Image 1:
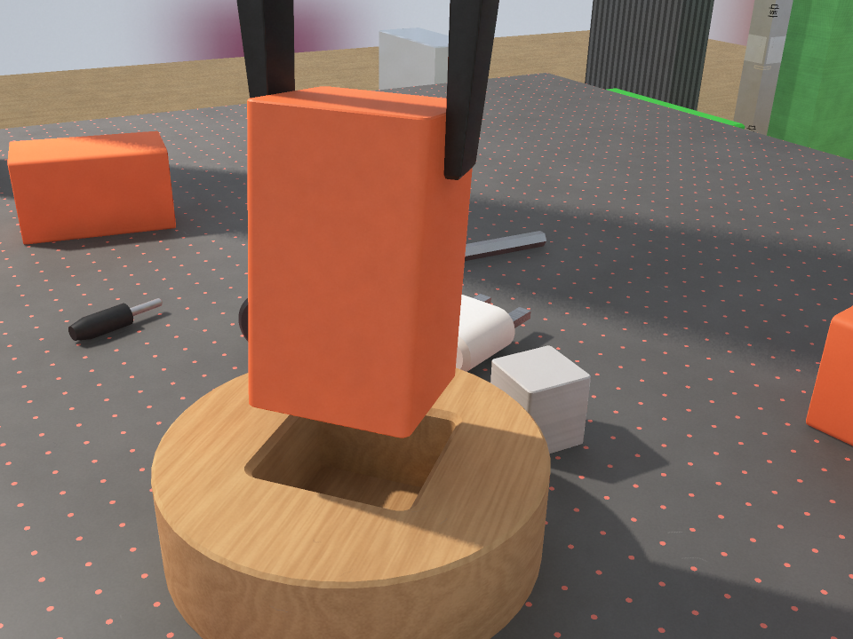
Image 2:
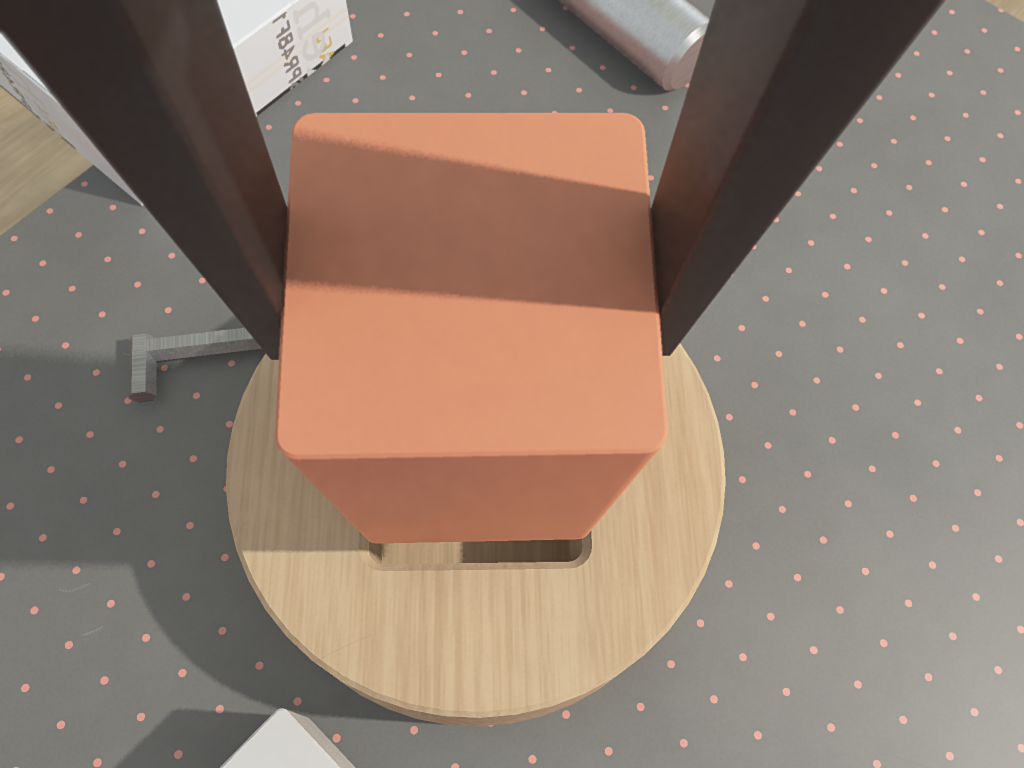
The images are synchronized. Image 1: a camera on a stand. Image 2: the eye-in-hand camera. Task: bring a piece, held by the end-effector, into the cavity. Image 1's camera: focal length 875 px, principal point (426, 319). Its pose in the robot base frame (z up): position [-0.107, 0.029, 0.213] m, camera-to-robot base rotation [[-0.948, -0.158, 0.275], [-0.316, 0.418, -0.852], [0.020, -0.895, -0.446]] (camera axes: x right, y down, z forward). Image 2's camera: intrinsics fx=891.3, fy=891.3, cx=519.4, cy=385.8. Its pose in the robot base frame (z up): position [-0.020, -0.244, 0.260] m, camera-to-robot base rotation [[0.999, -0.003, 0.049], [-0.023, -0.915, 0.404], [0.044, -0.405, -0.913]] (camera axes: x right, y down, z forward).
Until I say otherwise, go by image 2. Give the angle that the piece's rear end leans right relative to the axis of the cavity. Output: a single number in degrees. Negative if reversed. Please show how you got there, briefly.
Tip at (476, 430)
50 mm back along its center line: (474, 356)
If it were straight, that would be at (476, 322)
The difference has a component of 2.3 px left
At about 6.09 px/mm, that's 2.3 / 6.09 = 0.4 mm
Its rear end leans asin(0.4 / 50) = 0° that way
Answer: 0

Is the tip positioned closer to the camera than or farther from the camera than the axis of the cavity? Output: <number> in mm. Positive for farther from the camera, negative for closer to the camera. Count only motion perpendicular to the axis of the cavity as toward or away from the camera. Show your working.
Image 2: tip at (476, 430), cavity at (475, 458)
Image 1: tip at (357, 389), cavity at (358, 442)
Let g be the gap along the axis, d the offset away from image 2's camera, and s the offset to the right in image 2
s ≈ 0.2 mm
In image 2 it looks 5.9 mm out along the axis: 0.33 g + 0.94 d = 5.9
In image 1 it looks 15.5 mm out along the axis: 0.82 g - 0.52 d + 0.22 s = 15.5
Solving: g = 18.7 mm, d = -0.3 mm
Answer: -0.3

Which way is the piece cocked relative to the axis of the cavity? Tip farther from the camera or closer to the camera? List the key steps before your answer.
If it were straight, the piece would be seen about 21° from end-on
It's seen about 14° from end-on
Its rear end leans 21 - 14 = 7° closer to the camera, so its tip points farther from the camera
Answer: farther
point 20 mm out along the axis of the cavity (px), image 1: (357, 385)
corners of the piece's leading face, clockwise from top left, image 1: (244, 406), (316, 347), (457, 374), (407, 440)
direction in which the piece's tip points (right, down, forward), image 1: [-0.07, 0.94, 0.34]
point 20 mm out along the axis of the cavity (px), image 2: (475, 427)
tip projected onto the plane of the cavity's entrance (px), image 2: (476, 459)
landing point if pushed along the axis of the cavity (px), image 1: (358, 442)

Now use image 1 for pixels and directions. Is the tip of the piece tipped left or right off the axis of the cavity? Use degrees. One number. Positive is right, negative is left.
-3
